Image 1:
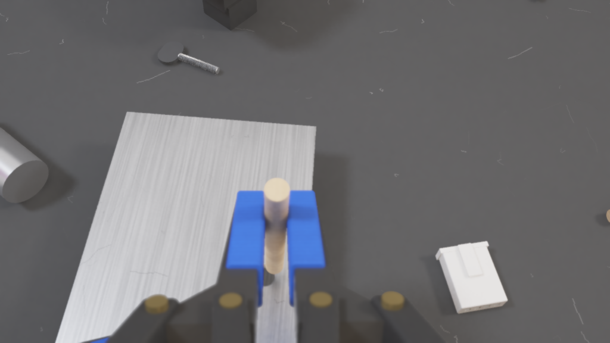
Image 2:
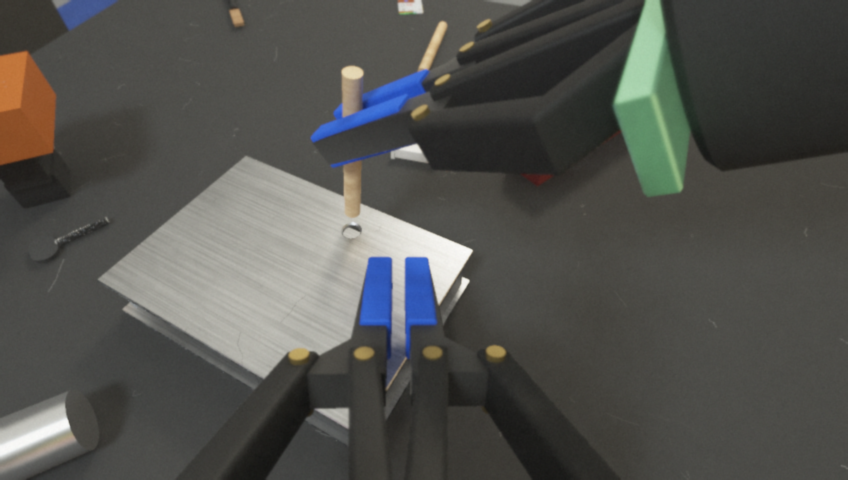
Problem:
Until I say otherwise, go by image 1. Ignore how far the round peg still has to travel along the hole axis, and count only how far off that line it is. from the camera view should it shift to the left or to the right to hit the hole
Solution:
to the left
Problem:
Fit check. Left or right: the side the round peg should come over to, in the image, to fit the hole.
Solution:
Left
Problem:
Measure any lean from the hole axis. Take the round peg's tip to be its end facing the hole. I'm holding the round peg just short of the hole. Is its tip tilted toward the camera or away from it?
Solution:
Away from the camera.
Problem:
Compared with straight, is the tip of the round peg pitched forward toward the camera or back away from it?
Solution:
The tip is pitched back away from the camera.
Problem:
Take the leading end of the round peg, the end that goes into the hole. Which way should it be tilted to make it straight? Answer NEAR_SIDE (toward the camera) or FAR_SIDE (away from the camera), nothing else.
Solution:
NEAR_SIDE
